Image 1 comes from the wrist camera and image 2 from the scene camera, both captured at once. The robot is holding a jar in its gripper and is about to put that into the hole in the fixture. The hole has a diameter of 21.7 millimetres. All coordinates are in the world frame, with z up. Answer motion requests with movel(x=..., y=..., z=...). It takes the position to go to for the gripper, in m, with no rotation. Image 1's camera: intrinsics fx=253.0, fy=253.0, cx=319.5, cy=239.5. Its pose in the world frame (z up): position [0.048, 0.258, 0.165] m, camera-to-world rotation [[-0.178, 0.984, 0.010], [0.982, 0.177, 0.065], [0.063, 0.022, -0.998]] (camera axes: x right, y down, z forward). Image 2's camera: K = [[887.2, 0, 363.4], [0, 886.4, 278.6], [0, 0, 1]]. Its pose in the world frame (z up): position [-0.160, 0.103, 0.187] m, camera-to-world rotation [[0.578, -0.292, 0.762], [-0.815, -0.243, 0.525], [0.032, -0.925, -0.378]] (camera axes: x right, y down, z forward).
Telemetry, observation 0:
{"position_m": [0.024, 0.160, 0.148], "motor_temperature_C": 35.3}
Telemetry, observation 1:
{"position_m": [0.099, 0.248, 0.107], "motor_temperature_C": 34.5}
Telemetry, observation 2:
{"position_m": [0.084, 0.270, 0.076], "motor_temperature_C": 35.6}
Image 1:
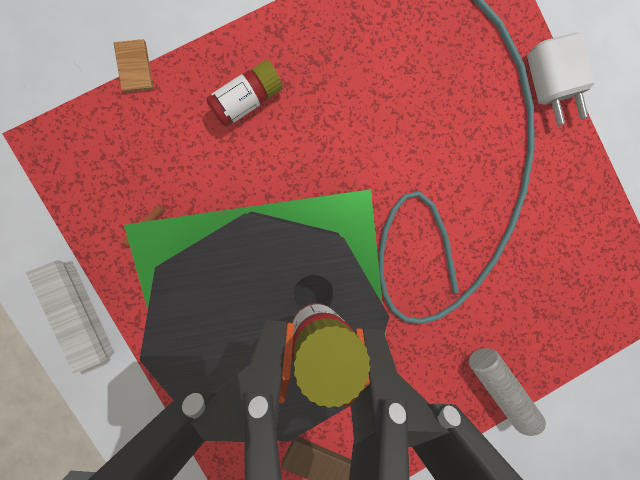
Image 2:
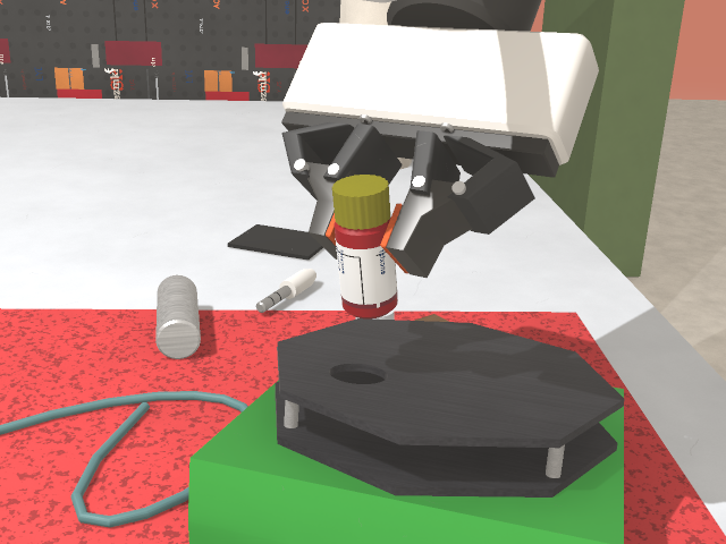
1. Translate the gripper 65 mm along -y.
movel(x=0.084, y=0.205, z=0.076)
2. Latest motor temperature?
35.6 C
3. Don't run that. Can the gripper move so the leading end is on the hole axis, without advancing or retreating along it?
movel(x=0.079, y=0.270, z=0.077)
